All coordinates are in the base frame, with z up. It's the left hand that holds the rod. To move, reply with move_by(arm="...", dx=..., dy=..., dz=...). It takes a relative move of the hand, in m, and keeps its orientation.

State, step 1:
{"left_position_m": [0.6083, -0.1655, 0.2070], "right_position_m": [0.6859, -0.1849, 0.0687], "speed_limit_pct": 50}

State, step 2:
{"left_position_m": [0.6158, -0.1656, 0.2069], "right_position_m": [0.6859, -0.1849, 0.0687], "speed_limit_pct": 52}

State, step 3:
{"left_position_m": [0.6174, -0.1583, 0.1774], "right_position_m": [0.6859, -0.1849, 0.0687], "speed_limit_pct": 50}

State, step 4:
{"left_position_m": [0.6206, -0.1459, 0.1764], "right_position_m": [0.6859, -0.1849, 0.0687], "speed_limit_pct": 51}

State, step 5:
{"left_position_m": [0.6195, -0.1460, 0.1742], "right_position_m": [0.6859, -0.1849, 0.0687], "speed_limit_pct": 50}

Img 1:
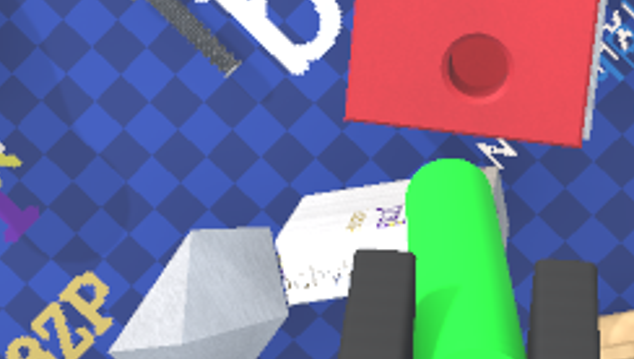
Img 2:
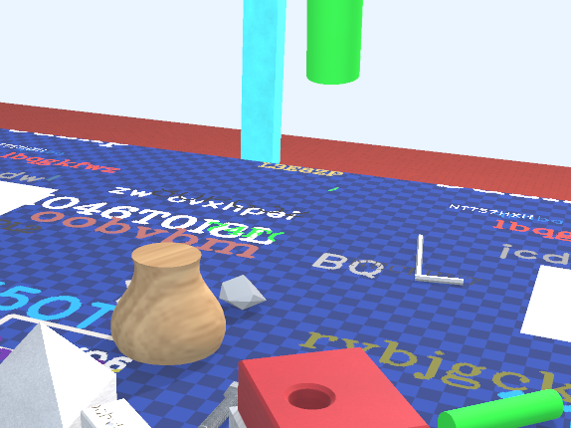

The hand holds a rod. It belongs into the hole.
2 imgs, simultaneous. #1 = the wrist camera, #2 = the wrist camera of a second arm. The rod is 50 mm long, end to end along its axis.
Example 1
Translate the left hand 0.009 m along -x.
move_by(arm="left", dx=-0.0090, dy=0.0000, dz=0.0000)
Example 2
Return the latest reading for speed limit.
50%
